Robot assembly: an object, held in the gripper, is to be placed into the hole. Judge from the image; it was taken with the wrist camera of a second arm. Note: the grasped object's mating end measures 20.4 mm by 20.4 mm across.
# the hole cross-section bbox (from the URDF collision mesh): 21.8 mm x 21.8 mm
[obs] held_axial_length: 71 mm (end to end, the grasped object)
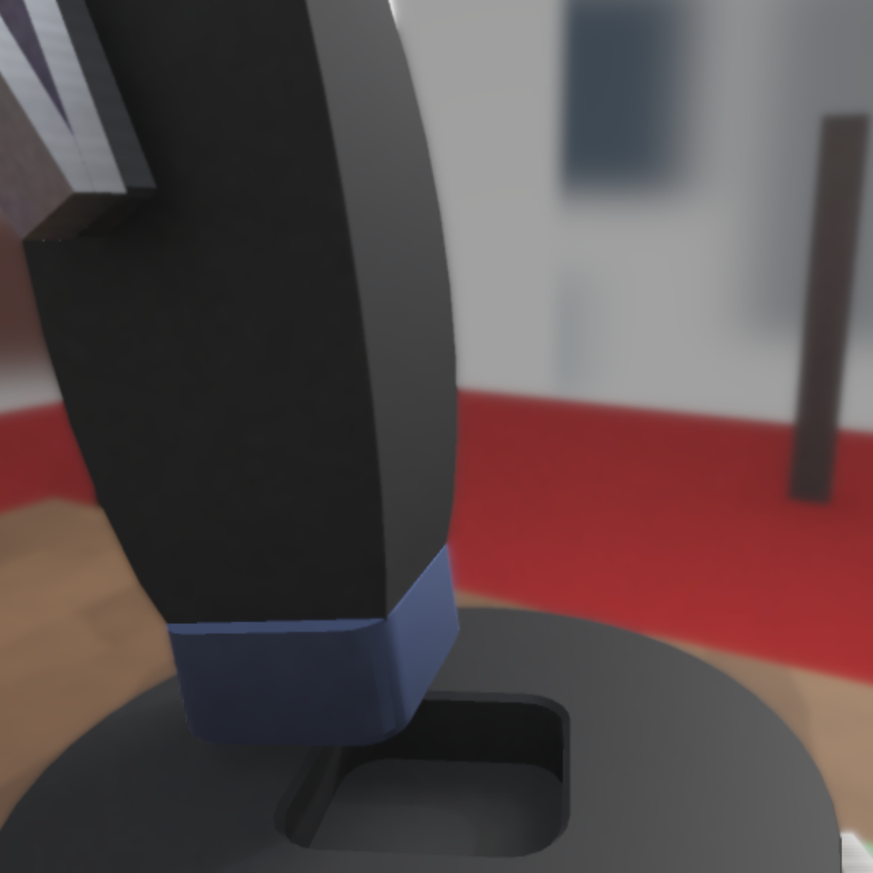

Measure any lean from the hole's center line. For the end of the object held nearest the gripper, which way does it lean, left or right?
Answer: left
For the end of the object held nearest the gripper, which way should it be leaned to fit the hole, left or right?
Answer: right
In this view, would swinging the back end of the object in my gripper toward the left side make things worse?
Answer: Yes
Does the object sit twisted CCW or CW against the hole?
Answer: It sits twisted 8° CW.
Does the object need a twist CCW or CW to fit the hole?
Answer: It needs an 8° twist CCW.
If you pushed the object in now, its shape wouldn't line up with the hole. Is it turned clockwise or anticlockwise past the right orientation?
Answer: It's turned clockwise past it.
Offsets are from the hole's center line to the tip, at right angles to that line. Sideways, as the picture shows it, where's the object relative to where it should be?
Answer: Too far left
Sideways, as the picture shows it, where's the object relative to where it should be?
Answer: Too far left
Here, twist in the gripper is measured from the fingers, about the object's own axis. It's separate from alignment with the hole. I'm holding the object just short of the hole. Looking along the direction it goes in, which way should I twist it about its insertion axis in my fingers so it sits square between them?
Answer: Clockwise
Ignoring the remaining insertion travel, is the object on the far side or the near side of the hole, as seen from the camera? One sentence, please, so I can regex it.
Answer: It is on the far side.
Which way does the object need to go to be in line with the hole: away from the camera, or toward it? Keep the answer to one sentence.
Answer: It needs to go toward the camera.
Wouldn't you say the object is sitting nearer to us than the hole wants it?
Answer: No
